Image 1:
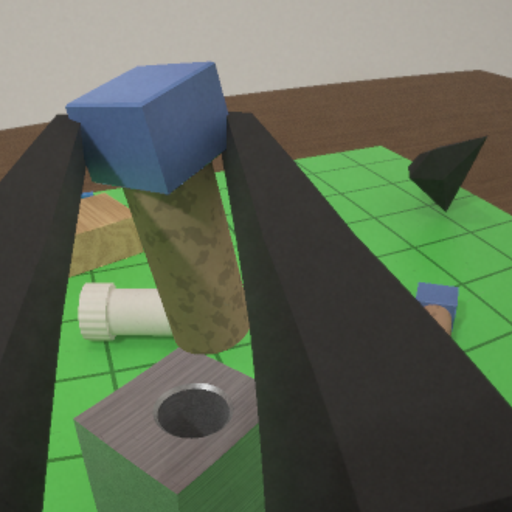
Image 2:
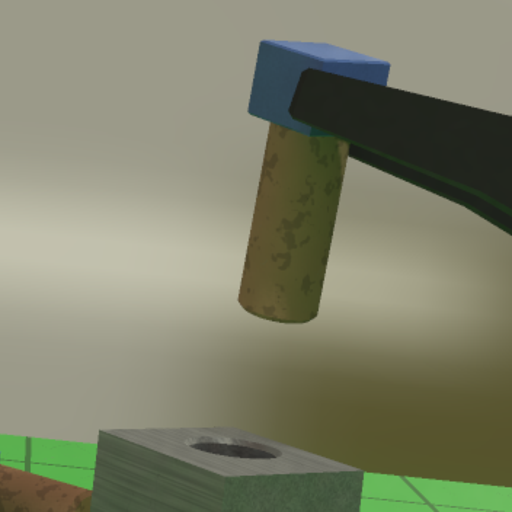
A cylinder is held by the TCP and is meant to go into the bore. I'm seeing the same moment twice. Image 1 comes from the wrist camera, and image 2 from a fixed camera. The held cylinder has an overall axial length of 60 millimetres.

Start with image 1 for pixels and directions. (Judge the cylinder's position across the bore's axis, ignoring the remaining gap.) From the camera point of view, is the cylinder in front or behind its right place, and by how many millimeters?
In front, 5.7 mm
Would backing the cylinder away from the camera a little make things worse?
No
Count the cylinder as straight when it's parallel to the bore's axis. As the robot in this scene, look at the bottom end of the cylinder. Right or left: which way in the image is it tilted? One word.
right
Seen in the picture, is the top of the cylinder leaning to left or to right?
left
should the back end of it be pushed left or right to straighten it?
right
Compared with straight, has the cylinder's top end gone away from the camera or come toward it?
Toward
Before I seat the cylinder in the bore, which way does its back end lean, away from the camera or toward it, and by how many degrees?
Toward the camera, by 4.9 degrees.
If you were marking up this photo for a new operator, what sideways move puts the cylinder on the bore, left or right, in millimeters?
Left, 5.9 mm
